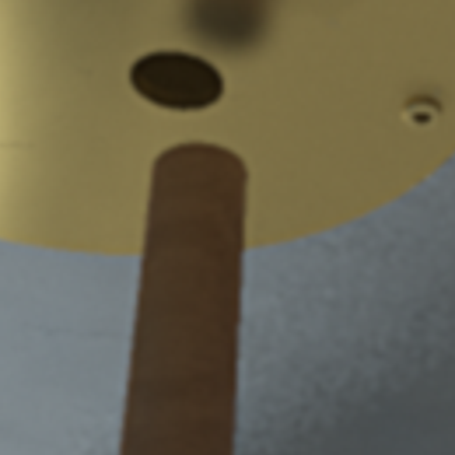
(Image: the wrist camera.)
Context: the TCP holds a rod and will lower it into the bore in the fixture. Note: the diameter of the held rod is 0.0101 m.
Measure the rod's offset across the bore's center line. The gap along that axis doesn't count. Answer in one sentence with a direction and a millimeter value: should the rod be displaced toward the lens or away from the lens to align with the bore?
It should be displaced 1.4 mm toward the lens.
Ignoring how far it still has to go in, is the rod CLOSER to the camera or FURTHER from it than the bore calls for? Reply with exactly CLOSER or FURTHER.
FURTHER
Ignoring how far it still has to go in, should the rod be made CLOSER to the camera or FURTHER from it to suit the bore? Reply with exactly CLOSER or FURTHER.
CLOSER
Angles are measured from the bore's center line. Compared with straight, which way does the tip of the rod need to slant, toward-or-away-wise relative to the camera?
Toward the camera
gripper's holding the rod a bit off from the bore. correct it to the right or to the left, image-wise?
to the left
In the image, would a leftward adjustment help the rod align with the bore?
Yes
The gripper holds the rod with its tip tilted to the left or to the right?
The tip is tilted to the left.
